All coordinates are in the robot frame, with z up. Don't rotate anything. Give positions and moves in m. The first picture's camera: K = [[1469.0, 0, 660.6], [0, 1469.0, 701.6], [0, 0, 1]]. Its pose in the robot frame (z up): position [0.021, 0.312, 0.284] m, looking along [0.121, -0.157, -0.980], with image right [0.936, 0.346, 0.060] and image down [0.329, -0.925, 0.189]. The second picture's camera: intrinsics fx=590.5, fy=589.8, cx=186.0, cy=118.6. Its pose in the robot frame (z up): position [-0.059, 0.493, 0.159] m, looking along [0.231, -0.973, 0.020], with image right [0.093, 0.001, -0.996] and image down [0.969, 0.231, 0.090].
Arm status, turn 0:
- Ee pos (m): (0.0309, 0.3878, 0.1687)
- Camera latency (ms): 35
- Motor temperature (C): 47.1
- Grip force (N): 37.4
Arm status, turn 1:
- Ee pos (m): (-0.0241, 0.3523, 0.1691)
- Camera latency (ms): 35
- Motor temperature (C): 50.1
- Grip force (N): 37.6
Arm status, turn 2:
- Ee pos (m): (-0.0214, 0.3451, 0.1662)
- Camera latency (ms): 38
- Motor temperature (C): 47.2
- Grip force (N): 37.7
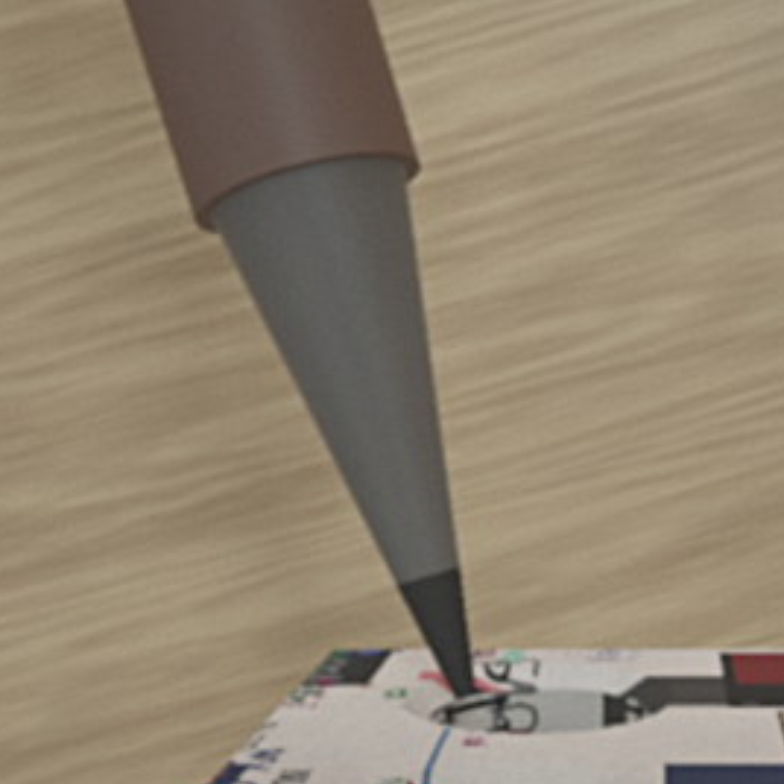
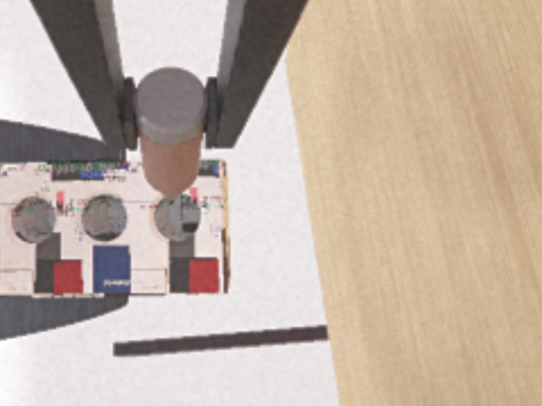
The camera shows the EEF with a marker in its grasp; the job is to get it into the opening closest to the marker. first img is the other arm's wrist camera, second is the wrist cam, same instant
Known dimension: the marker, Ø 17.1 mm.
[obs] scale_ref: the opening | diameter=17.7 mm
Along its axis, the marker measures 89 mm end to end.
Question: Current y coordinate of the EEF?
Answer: 0.3451
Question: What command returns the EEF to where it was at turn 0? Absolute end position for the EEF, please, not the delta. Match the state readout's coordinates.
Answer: (0.0309, 0.3878, 0.1687)
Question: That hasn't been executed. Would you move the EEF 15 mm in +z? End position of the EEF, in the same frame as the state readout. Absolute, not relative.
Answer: (-0.0214, 0.3451, 0.1812)
